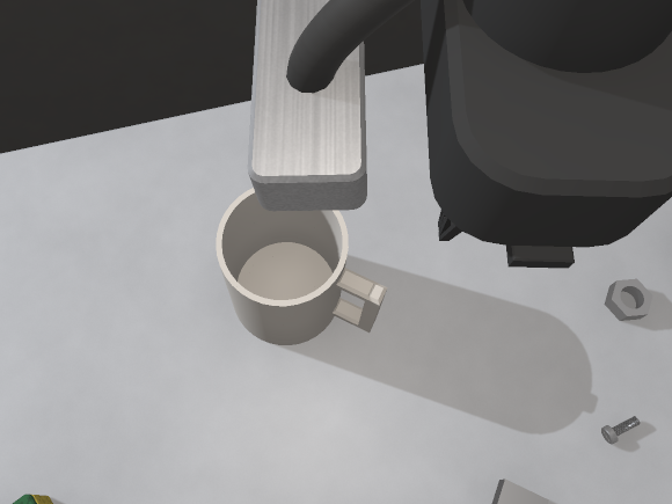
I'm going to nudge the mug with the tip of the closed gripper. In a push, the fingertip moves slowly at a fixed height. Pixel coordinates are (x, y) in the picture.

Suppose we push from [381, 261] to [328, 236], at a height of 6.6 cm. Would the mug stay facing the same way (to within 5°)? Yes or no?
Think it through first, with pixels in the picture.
In the picture, it goes mostly left.
The center of mass is at [293, 275]. Projected to the push's height, it's at [292, 266].
The push's line passes above the center of mass.
Pushing left, above the center of mass, turns it counterclockwise.
Answer: No
